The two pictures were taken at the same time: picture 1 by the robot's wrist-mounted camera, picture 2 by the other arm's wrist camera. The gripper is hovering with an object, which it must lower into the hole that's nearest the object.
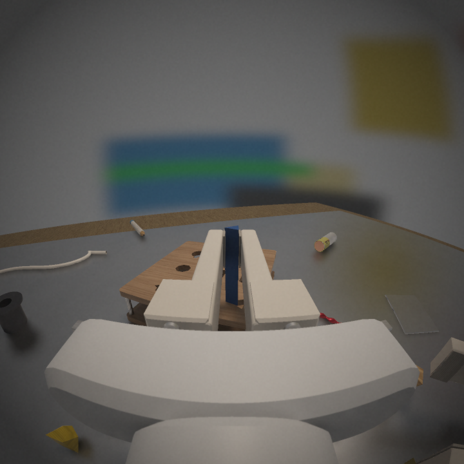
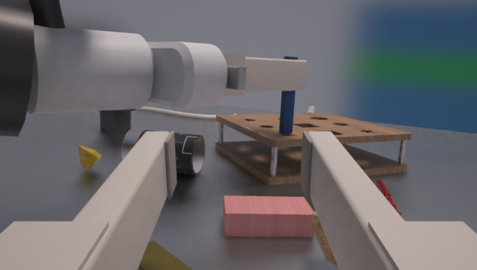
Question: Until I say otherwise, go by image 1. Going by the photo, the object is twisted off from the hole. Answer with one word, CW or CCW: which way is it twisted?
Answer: CCW

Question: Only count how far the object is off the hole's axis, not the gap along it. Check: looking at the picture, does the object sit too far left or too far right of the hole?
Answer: Too far left

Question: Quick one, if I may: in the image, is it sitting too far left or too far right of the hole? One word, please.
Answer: left
